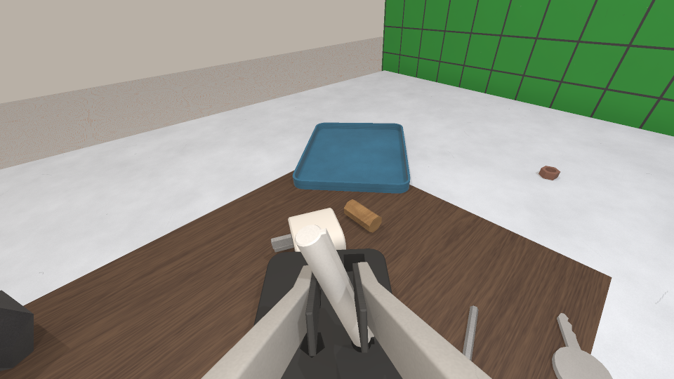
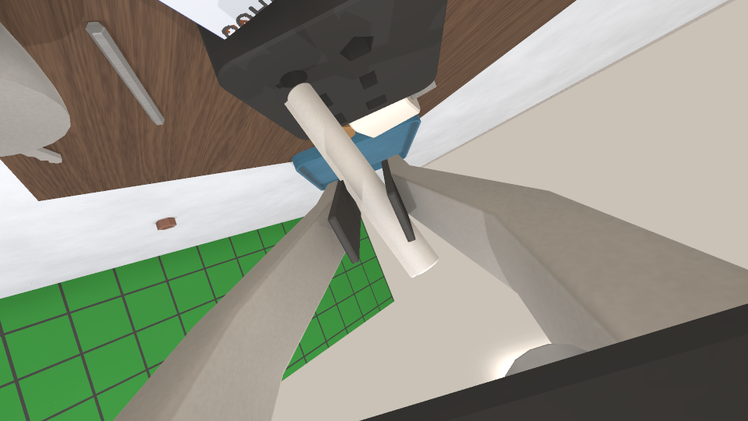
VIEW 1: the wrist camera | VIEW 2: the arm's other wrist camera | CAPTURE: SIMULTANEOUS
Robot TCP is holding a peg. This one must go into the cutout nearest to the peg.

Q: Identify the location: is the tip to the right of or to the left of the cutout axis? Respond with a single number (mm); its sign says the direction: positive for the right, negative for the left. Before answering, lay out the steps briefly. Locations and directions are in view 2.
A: Tip at [298, 92], cutout at [293, 79]
Gap along the axis ≈ 5.4 mm
Pushed straight in, it lands at [293, 79]
Its miss has a component of 0.1 px to the left
Scale that way ≈ 2.7 px/mm
Offset = 0.1 / 2.7 = 0.0 mm
Answer: 0.0
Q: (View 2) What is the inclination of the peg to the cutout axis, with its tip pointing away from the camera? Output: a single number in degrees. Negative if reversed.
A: 2
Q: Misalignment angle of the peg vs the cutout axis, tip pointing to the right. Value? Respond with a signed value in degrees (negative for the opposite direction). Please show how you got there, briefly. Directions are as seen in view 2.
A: Tip at [298, 92]
50 mm back along its center line: [378, 200]
If it were straight, that would be at [348, 217]
The difference has a component of 34.4 px to the right
At about 2.79 px/mm, that's 34.4 / 2.79 = 12.3 mm
Its tail end leans asin(12.3 / 50) = 14° that way, so its tip points to the left
Answer: -14
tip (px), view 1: [361, 336]
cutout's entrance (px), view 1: [361, 341]
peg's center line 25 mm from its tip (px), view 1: [348, 312]
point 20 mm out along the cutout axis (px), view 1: [361, 322]
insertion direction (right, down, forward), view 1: [0.05, 0.80, 0.60]
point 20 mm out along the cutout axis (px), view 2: [313, 128]
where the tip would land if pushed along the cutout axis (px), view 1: [361, 341]
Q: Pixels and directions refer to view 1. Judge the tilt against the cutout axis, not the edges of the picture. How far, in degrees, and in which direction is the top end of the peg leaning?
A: 14° to the left
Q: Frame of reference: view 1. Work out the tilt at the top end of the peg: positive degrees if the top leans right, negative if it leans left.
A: -14°
